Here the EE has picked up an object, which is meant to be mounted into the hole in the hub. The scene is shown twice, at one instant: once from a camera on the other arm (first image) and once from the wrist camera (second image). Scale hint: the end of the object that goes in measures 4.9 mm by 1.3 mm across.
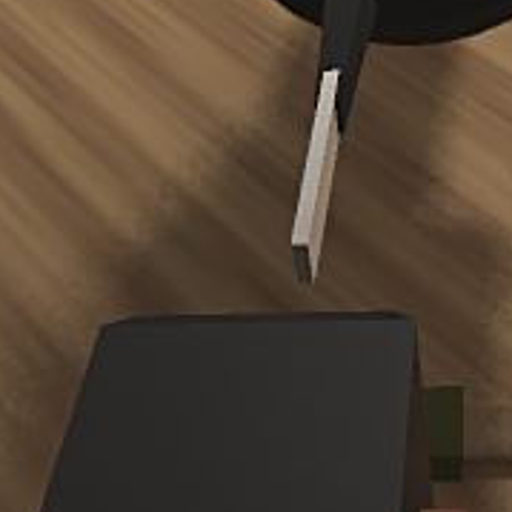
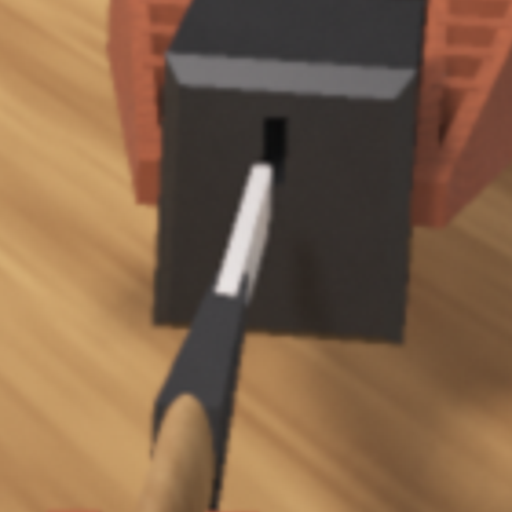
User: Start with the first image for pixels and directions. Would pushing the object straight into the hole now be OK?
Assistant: Yes. It's lined up and straight, so guide it straight in.
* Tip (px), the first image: [302, 264]
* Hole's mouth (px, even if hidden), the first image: [285, 356]
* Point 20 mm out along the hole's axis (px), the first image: [327, 120]
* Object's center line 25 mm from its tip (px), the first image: [347, 16]
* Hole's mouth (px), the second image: [274, 150]
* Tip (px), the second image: [261, 196]
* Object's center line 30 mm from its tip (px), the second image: [181, 481]
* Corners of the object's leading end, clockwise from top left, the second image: [254, 164], [271, 165], [267, 228], [251, 227]
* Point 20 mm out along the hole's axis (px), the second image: [233, 300]
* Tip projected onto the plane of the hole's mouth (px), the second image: [273, 150]
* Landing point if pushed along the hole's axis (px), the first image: [286, 356]
